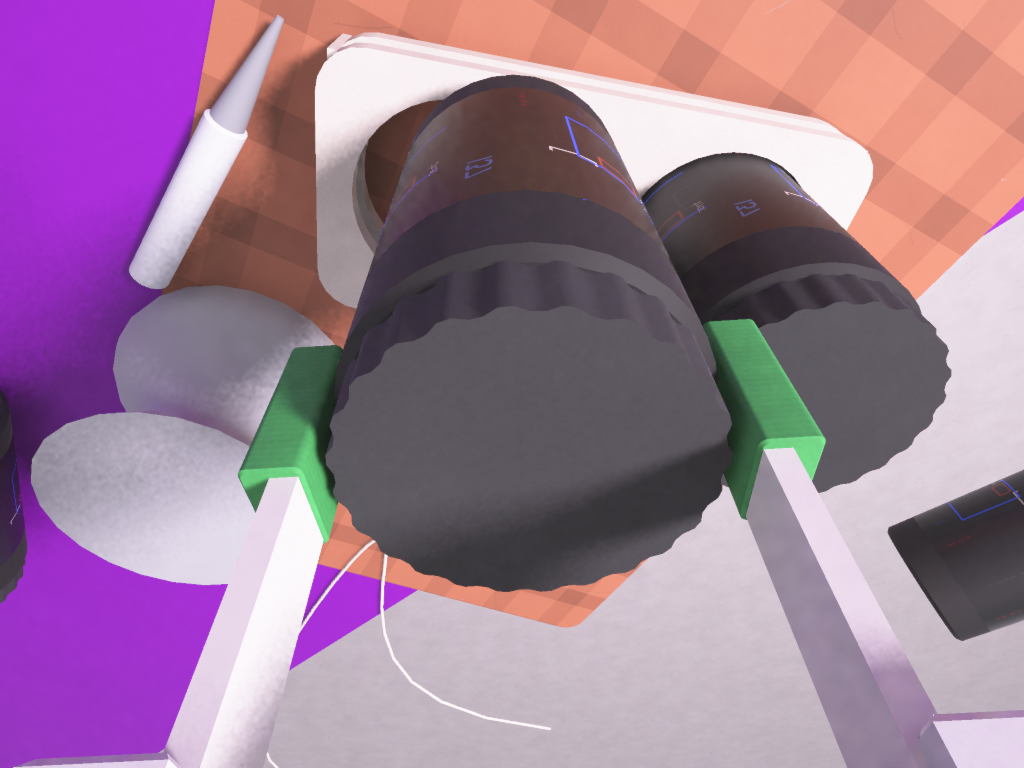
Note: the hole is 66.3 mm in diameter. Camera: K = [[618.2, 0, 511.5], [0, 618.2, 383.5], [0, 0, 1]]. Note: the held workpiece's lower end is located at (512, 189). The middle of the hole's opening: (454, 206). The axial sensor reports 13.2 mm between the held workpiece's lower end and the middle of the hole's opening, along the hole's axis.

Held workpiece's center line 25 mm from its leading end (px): (514, 224)
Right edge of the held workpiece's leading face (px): (610, 195)
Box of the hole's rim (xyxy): [352, 99, 554, 294]
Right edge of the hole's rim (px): (553, 212)
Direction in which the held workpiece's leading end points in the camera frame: [-0.02, -0.62, 0.78]
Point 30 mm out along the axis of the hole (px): (448, 247)
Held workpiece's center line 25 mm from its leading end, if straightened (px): (514, 224)
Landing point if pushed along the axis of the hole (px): (511, 174)

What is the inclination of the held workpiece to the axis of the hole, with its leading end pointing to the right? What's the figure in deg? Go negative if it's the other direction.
0

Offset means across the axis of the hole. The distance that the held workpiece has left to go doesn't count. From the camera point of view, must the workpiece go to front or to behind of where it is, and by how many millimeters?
To behind, 11.9 mm

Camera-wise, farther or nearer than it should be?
Nearer
